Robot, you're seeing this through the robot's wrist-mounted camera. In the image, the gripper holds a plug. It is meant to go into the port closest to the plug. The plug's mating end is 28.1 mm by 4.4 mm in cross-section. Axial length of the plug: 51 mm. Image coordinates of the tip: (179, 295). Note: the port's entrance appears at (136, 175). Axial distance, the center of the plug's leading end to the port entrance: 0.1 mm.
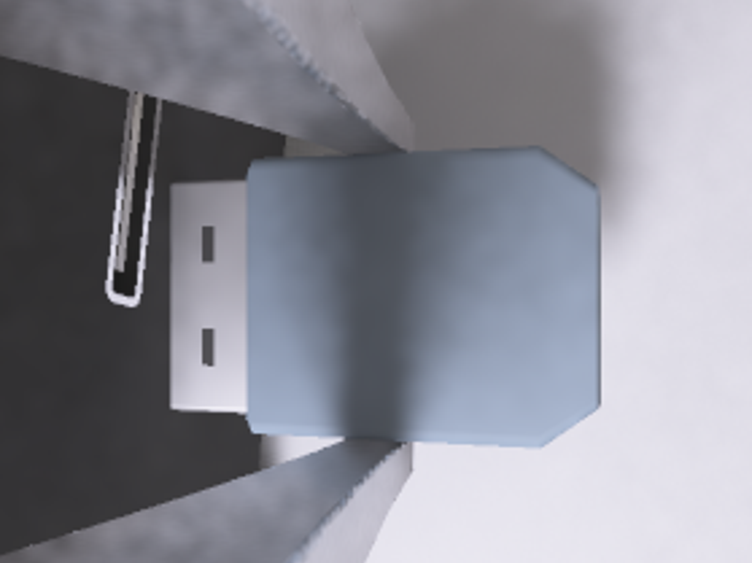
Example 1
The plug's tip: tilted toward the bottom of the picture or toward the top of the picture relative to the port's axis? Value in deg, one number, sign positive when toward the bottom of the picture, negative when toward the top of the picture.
0
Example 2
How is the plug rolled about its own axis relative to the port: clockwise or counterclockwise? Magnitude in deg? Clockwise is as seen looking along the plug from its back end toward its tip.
counterclockwise, 10°
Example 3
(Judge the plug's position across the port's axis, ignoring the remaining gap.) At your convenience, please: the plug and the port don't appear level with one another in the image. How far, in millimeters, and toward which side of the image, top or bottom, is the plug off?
Toward the bottom, 14.5 mm
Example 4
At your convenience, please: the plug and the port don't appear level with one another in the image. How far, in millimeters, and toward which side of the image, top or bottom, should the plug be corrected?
Toward the top, 14.5 mm
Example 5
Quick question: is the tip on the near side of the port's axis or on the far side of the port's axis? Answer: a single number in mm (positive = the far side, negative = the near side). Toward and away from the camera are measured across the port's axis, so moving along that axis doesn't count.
8.1
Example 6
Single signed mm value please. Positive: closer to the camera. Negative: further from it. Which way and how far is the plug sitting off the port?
-8.1
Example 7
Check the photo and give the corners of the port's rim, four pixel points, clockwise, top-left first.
(138, 51), (160, 68), (134, 299), (110, 292)
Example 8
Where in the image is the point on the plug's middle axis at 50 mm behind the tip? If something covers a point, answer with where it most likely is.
(586, 296)
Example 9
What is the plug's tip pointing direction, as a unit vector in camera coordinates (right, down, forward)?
[-0.96, 0.00, 0.29]
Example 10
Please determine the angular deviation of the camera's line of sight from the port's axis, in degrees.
56°
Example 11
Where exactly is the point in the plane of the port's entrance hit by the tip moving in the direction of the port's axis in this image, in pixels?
(178, 295)
